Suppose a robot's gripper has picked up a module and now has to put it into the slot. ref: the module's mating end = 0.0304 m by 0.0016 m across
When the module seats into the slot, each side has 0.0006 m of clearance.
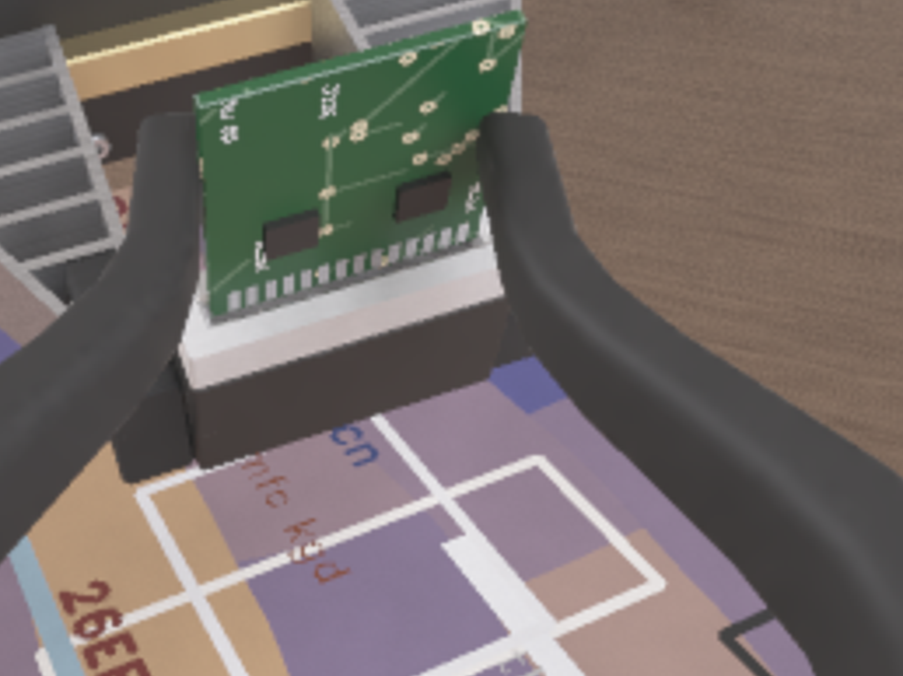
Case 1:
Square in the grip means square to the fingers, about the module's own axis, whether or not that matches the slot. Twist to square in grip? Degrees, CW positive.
+18.8°
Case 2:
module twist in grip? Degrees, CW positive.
-18.8°
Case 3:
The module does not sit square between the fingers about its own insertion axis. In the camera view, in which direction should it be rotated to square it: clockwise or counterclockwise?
Clockwise
